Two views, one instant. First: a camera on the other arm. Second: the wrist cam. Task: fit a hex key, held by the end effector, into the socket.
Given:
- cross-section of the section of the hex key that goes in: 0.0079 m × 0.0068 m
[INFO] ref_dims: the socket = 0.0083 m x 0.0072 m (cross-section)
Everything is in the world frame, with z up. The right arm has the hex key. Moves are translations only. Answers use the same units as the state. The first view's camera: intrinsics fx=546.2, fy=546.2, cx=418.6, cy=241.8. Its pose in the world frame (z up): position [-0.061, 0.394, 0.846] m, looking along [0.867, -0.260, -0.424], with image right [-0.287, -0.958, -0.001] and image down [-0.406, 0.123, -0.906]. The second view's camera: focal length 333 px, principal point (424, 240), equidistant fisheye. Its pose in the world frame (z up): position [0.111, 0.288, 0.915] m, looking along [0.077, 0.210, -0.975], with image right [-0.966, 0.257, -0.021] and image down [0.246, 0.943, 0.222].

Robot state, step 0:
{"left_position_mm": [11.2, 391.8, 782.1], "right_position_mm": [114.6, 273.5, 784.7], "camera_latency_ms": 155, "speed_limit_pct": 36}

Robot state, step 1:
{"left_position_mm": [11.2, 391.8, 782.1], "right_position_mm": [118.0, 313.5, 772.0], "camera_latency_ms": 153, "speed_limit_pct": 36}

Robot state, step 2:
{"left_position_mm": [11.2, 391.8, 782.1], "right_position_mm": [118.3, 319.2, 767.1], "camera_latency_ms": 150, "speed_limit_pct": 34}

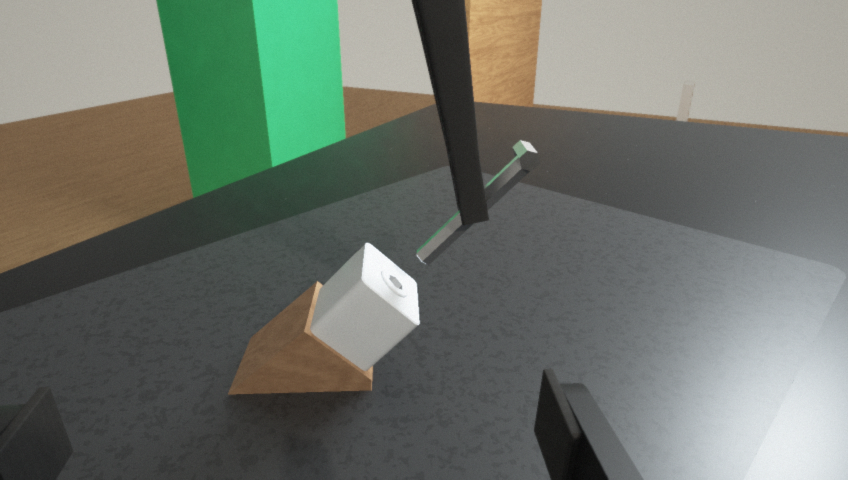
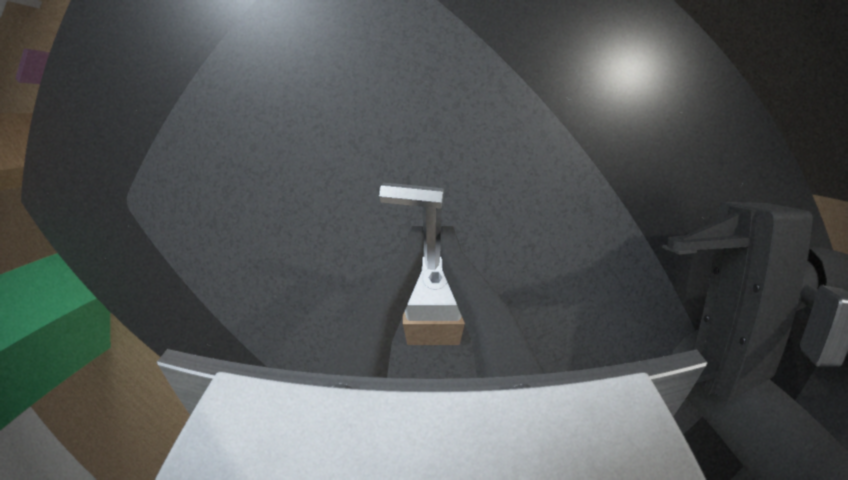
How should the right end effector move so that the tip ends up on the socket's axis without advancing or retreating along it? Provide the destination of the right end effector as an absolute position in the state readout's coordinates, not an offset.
[116.7, 320.3, 767.8]

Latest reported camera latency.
150 ms

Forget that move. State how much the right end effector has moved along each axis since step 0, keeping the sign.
[3.7, 45.7, -17.6]
